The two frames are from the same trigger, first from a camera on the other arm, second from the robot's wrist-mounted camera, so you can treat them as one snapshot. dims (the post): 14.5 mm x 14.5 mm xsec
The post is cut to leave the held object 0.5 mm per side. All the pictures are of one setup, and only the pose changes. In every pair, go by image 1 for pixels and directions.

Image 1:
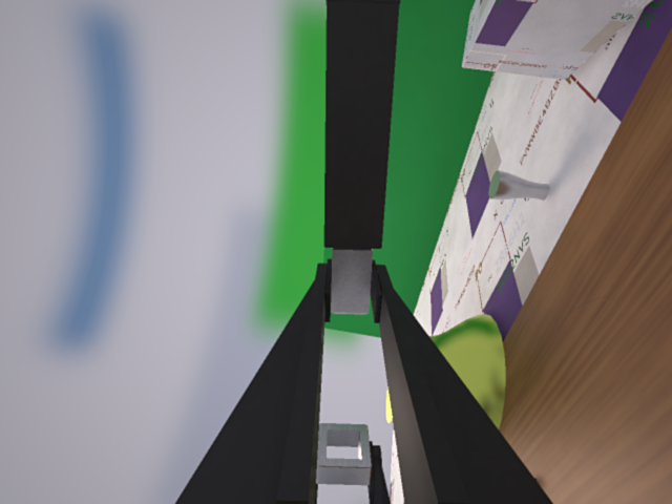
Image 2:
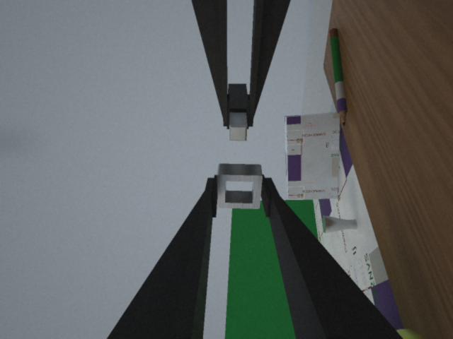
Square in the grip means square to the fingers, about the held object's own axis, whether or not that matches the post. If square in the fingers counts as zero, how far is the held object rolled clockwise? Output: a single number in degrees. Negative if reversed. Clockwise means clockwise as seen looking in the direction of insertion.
0

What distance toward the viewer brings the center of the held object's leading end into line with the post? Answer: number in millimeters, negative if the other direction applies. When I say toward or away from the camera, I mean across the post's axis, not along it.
-4.8
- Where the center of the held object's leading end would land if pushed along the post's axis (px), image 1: [349, 312]
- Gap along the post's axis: 68.6 mm

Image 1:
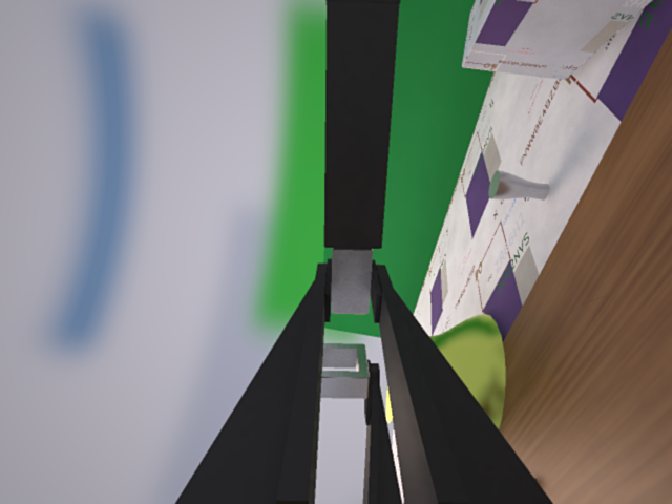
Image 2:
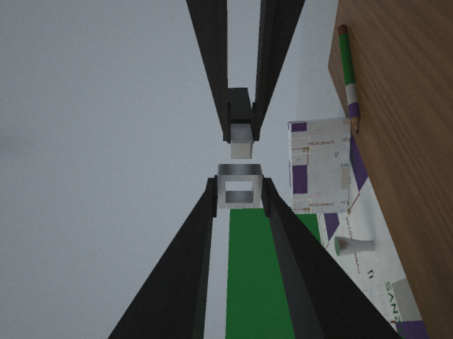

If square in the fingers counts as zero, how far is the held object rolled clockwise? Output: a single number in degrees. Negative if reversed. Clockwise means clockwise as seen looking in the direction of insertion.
0

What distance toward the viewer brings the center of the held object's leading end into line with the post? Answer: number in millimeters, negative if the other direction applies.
3.2
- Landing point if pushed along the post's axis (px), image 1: [342, 302]
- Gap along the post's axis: 27.9 mm

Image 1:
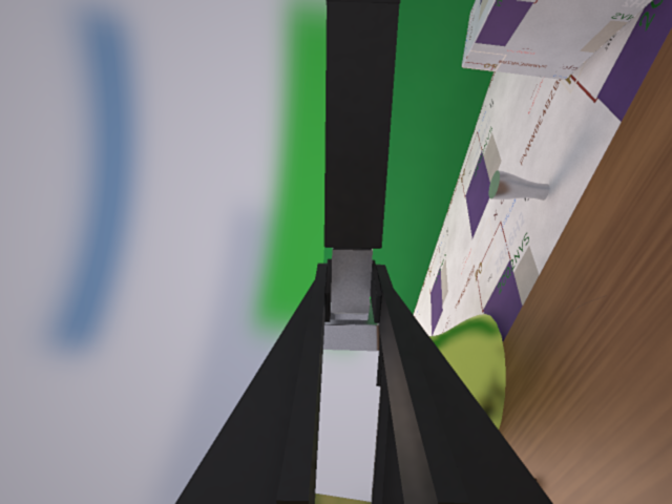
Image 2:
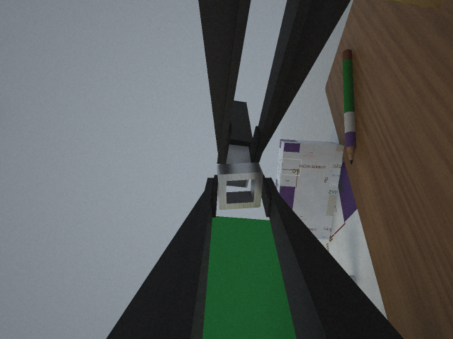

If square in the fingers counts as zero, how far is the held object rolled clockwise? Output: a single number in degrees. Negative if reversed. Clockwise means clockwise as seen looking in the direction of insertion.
0

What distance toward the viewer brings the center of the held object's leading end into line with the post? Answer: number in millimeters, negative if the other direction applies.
0.0
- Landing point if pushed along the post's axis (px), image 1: [349, 306]
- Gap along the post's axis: 1.9 mm

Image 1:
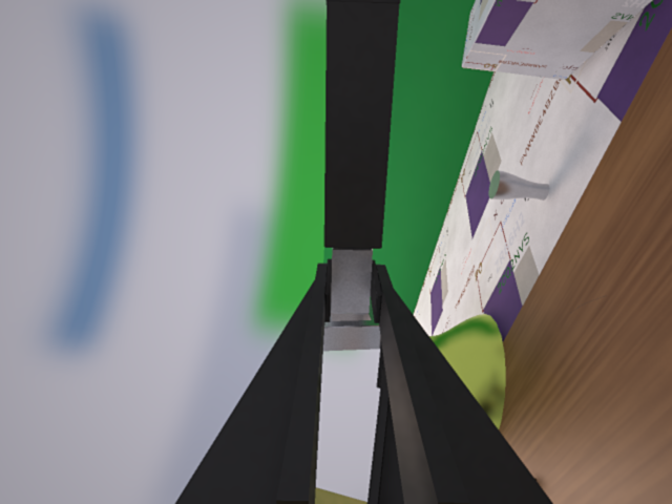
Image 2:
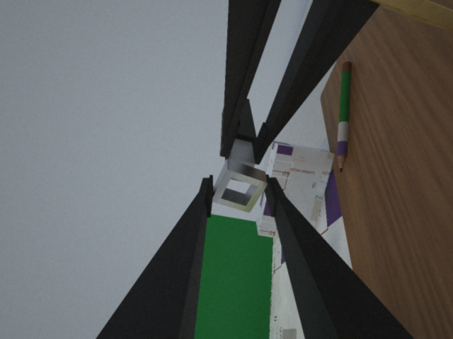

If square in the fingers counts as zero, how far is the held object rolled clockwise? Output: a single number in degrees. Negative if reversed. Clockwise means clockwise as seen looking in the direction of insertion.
22

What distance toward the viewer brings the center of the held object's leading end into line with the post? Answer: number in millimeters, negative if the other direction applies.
3.1
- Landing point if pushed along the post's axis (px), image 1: [349, 302]
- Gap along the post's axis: 3.7 mm
